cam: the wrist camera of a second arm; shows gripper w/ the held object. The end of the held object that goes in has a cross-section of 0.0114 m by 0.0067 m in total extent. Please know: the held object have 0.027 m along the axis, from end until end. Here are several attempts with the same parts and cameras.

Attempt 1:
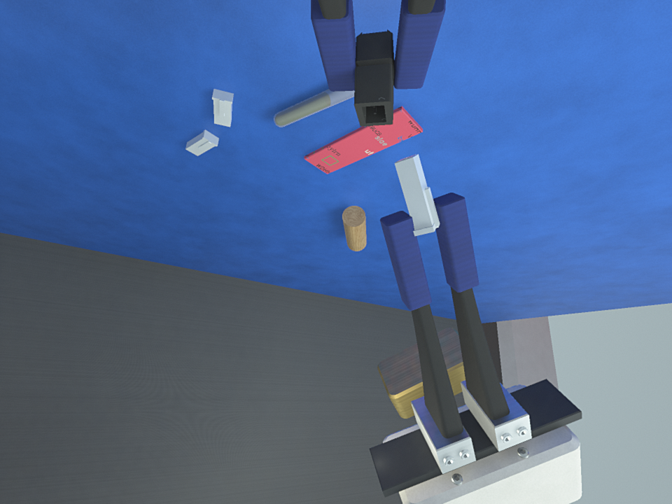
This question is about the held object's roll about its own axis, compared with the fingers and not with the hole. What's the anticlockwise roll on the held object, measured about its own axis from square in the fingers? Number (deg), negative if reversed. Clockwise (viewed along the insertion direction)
30
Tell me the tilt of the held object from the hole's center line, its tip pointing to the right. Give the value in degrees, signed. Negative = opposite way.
-18
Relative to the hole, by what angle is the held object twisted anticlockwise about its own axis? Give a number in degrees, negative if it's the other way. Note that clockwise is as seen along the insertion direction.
14

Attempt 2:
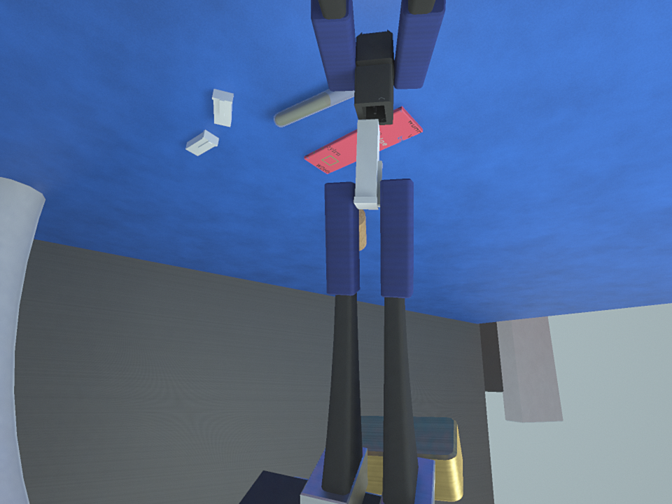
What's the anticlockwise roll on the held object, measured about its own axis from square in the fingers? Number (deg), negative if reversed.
-8
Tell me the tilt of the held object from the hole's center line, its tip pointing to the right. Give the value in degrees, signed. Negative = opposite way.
0
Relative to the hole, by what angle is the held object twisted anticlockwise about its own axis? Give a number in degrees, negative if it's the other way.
-2

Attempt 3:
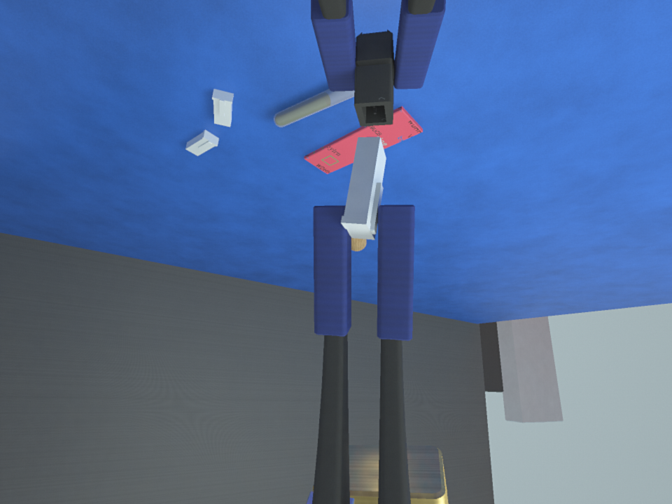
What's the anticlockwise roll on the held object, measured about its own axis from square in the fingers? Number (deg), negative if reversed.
5
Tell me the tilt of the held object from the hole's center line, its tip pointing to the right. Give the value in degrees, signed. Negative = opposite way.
7
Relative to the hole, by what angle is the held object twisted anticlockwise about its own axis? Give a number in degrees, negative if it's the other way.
6

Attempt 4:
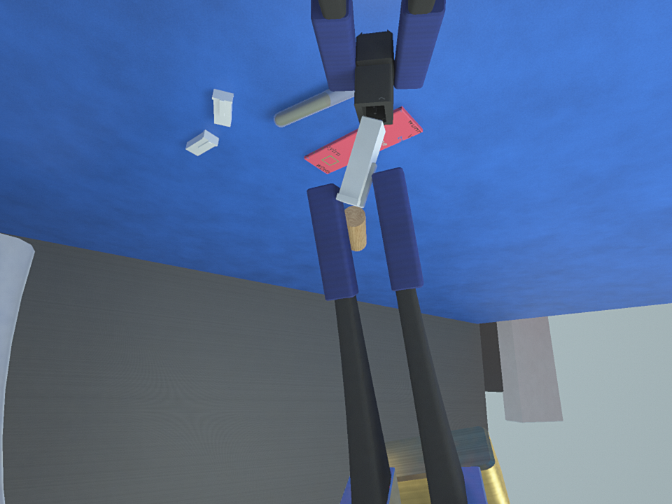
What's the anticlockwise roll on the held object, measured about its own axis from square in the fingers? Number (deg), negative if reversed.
-2
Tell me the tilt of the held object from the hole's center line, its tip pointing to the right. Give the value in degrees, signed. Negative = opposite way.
16
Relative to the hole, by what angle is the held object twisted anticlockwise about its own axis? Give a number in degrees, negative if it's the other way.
0

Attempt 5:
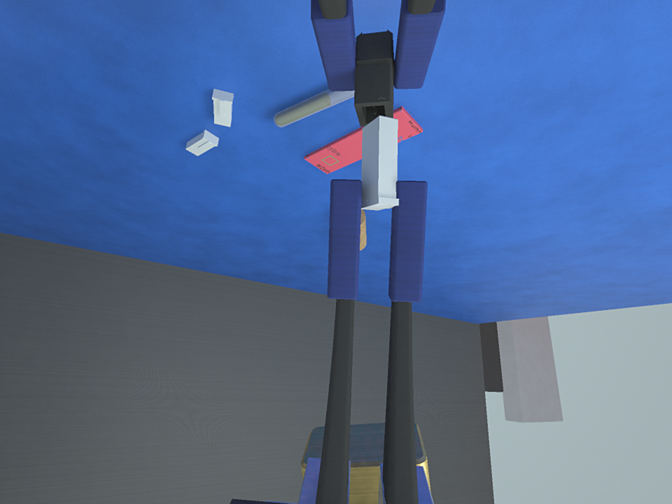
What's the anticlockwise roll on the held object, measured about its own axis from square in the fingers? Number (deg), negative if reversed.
-27
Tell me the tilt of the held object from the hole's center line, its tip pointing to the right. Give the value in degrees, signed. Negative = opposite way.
-1
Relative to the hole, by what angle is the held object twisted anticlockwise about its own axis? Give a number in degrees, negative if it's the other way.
-35

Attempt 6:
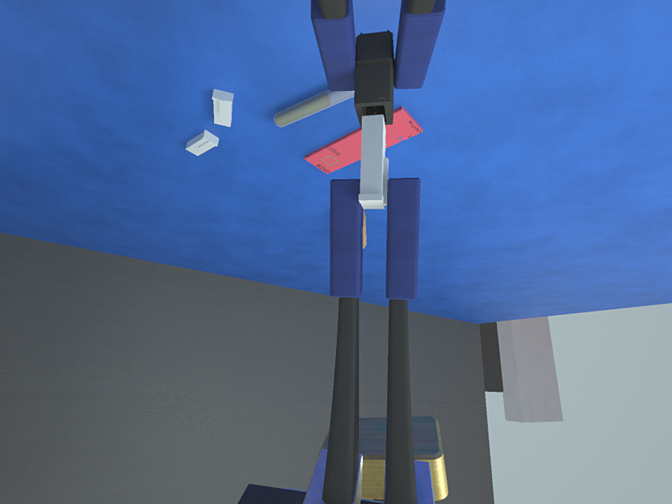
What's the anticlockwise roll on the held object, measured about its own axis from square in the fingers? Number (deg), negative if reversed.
2
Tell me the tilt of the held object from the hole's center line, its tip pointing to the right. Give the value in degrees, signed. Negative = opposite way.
0
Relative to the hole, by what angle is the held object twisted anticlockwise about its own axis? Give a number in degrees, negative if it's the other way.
0
